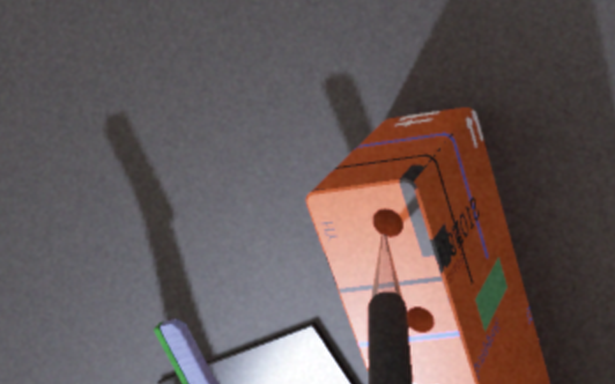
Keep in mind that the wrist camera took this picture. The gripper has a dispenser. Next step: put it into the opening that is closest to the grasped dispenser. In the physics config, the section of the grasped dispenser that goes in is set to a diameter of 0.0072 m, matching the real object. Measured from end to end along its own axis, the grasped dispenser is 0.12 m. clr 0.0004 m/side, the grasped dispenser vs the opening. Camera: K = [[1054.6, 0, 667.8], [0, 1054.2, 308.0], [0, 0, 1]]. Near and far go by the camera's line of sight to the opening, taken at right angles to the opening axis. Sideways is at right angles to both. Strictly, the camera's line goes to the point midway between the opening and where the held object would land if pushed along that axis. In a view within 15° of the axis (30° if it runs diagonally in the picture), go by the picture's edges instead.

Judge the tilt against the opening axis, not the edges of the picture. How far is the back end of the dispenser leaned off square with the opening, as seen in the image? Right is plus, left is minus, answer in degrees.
12°
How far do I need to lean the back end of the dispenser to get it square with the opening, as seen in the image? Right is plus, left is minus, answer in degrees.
-12°
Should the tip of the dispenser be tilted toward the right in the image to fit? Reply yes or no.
yes
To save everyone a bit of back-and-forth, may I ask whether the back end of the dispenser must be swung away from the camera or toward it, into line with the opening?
Away
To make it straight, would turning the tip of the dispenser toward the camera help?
Yes
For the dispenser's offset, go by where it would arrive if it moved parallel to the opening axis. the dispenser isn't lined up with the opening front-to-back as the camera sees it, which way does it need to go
forward, toward the camera
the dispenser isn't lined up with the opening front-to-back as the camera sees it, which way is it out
back, away from the camera
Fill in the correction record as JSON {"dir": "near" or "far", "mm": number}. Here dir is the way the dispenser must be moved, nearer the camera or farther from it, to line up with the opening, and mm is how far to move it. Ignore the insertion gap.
{"dir": "near", "mm": 3.5}
